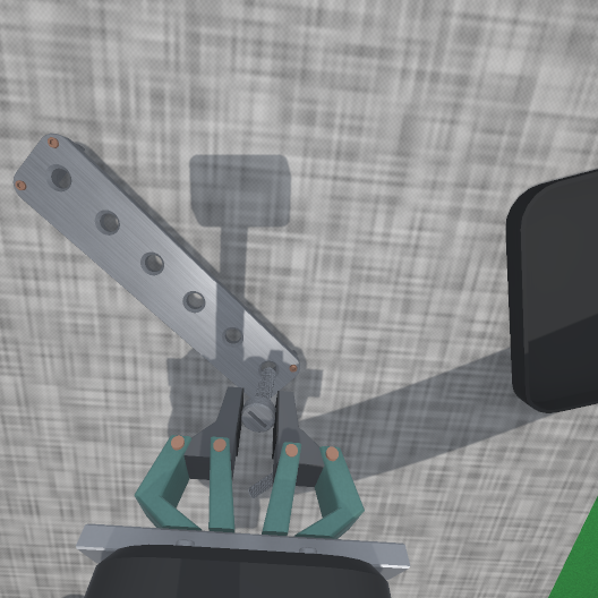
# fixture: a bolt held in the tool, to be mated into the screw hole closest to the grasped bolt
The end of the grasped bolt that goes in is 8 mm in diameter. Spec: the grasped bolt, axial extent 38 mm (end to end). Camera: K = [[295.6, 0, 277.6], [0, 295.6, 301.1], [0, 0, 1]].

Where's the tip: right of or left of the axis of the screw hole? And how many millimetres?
right, 0.2 mm
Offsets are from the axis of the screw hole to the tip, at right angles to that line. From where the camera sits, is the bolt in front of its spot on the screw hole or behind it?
in front
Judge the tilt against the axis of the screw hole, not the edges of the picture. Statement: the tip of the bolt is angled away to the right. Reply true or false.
true
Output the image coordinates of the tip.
(269, 373)
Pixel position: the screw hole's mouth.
(268, 370)
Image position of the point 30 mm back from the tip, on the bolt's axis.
(260, 407)
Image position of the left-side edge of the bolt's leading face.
(262, 372)
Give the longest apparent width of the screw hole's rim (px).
16 px
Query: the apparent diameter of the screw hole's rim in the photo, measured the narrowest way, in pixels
14 px
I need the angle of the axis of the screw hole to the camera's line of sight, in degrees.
29 degrees
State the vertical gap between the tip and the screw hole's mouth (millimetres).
7.7 mm
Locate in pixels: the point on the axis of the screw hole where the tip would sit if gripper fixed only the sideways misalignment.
(268, 377)
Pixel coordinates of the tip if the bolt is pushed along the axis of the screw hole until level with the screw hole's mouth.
(269, 366)
